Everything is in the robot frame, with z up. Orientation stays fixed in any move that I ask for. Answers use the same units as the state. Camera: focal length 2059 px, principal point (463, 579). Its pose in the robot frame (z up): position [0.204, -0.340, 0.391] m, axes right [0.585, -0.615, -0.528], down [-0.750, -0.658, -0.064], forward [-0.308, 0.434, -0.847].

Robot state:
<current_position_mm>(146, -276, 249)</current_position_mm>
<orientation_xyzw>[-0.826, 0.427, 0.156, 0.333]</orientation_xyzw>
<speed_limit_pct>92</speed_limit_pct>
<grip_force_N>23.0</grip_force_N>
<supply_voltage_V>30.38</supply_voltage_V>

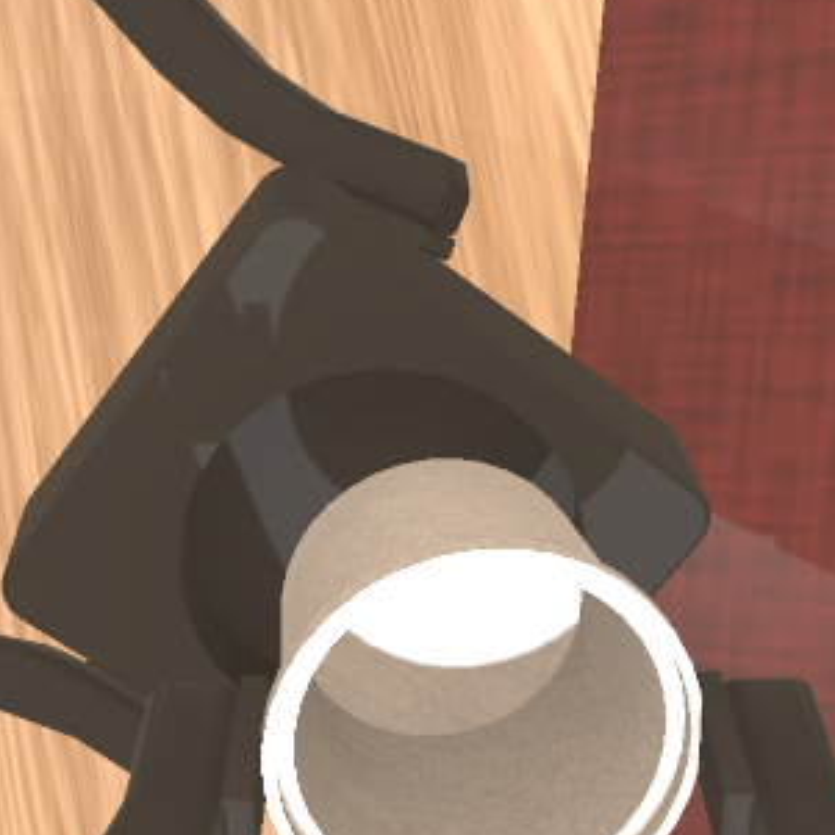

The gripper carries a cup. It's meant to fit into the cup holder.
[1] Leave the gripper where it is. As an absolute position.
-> (146, -276, 249)
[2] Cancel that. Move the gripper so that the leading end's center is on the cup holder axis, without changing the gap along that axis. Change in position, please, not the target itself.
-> (-5, 1, 1)
